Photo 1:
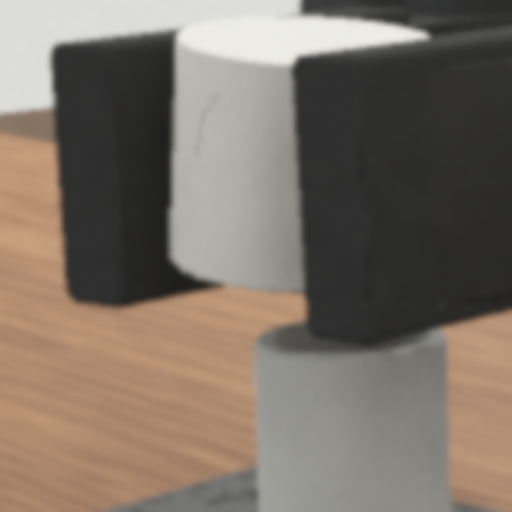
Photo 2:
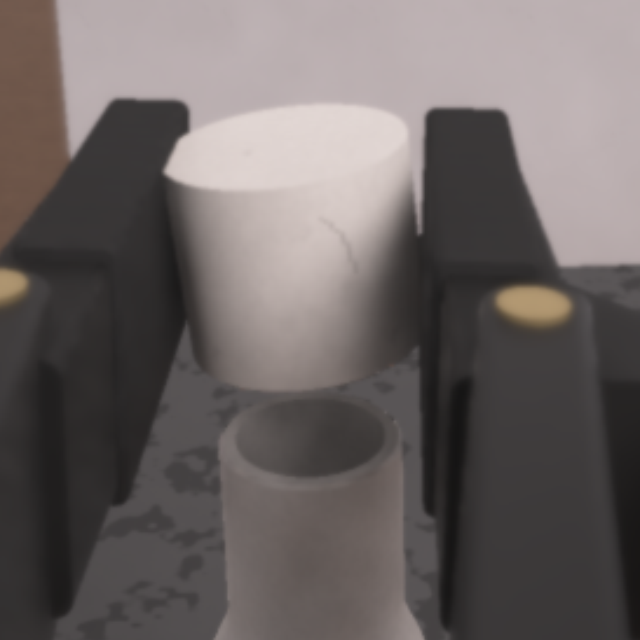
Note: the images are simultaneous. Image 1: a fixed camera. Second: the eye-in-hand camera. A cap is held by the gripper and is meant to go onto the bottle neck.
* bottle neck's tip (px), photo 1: (350, 335)
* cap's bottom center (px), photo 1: (302, 260)
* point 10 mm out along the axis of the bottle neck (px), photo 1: (347, 218)
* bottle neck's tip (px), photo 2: (310, 435)
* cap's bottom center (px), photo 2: (310, 334)
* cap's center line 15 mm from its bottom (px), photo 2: (289, 179)
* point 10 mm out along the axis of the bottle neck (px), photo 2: (306, 333)
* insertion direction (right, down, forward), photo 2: [0.03, 0.95, 0.30]
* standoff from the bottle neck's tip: 7.3 mm
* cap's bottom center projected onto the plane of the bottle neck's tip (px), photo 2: (313, 405)
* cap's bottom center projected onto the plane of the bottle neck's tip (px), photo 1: (304, 346)
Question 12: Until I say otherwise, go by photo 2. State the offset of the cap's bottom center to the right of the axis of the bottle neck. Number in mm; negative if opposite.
+0.3
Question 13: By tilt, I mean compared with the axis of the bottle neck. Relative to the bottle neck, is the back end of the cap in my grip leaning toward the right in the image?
No
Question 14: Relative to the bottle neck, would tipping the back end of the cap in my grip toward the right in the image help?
Yes
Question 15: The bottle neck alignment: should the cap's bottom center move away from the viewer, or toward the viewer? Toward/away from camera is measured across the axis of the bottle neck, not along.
toward
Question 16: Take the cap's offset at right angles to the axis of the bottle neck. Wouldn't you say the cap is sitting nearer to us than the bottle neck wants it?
No
